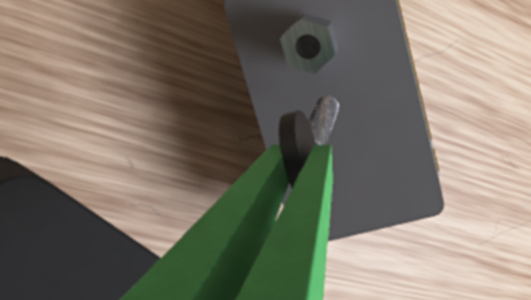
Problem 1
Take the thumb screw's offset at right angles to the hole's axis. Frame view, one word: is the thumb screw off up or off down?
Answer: down
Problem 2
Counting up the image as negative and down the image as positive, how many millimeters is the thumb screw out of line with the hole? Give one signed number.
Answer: +12.5 mm
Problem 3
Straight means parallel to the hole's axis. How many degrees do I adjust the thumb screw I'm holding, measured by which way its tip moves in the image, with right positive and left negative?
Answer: -4°
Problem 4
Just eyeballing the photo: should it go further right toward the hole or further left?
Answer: It should go further left.
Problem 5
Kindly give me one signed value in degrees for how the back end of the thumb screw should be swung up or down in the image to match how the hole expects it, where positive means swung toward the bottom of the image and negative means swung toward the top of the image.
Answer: -5°
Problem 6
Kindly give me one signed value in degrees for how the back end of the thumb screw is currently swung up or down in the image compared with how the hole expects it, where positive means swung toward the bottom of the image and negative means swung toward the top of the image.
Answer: +5°
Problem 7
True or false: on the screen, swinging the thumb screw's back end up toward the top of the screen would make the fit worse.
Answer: False
